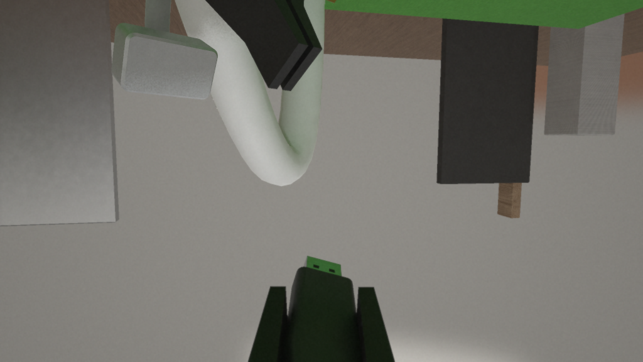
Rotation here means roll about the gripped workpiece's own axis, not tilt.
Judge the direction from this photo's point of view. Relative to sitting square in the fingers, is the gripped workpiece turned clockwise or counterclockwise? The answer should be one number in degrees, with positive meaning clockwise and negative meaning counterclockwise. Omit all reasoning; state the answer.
16

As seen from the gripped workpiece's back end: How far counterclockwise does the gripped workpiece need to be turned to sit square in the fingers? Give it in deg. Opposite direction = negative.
16

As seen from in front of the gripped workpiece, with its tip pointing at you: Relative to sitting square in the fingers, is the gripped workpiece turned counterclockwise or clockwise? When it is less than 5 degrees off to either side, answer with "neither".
counterclockwise
